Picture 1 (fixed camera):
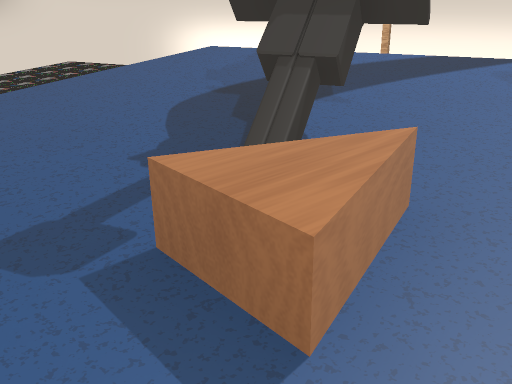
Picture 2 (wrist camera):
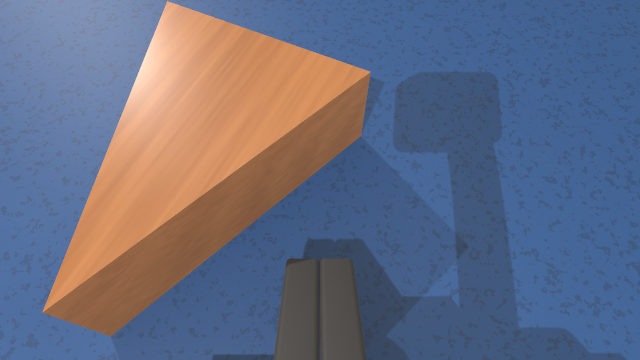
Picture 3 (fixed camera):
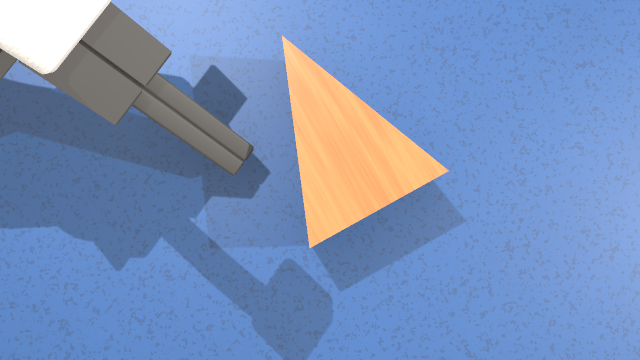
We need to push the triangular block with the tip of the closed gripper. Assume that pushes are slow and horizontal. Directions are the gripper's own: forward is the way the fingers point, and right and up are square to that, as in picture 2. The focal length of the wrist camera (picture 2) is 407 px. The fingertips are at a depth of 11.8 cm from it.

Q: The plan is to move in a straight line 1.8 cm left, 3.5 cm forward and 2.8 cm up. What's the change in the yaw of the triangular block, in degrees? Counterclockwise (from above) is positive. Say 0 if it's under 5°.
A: 12

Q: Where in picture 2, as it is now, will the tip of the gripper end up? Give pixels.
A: (266, 152)

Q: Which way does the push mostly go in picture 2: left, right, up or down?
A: up

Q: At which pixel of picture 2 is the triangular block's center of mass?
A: (219, 138)
